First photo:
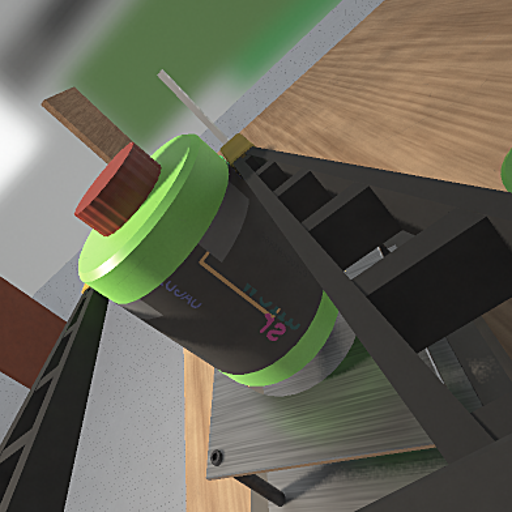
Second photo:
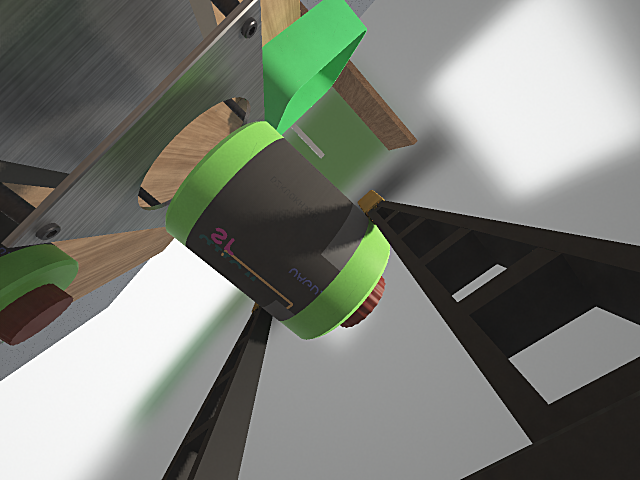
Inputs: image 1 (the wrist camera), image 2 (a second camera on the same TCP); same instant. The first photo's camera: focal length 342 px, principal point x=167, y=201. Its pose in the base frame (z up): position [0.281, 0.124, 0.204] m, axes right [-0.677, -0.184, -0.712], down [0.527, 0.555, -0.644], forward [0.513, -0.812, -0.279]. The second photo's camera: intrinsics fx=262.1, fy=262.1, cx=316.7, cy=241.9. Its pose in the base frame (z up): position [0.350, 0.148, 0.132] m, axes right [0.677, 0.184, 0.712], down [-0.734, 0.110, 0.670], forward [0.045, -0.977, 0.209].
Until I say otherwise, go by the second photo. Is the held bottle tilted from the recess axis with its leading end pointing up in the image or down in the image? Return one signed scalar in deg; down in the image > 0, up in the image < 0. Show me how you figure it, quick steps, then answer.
Leading end at x=219, y=177
50 mm back along its center line: x=306, y=252
If it were straight, that would be at x=303, y=254
The difference has a component of 2.8 px up in the image
At about 2.16 px/mm, that's 2.8 / 2.16 = 1.3 mm
Its back end leans asin(1.3 / 50) = 1° that way, so its leading end points down in the image
Answer: 1

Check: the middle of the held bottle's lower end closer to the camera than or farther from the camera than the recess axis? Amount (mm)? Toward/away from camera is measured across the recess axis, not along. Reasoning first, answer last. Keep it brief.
The second photo: leading end at x=219, y=177, recess at x=200, y=157
The first photo: leading end at x=271, y=309, recess at x=286, y=319
Let g be the gap along the axis, d the offset away from the second photo's camera, and s the offset downward in the second photo
s ≈ 0.7 mm
In the second photo it looks 10.2 mm out along the axis: 0.96 g + 0.29 d = 10.2
In the first photo it looks 1.0 mm across the axis (down is positive): -0.57 d - 0.82 s = 1.0
Solving: g = 11.5 mm, d = -2.8 mm
Answer: closer, 2.8 mm

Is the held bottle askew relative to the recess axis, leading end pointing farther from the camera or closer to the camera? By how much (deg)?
farther, 3°
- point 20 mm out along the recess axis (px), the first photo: x=256, y=292
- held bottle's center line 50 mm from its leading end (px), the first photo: x=181, y=239
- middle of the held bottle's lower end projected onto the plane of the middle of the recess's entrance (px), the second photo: x=197, y=157
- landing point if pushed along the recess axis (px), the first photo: x=288, y=324

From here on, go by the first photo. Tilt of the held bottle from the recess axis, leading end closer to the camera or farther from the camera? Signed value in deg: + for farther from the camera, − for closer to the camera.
1

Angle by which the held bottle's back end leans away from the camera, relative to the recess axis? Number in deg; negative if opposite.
-1
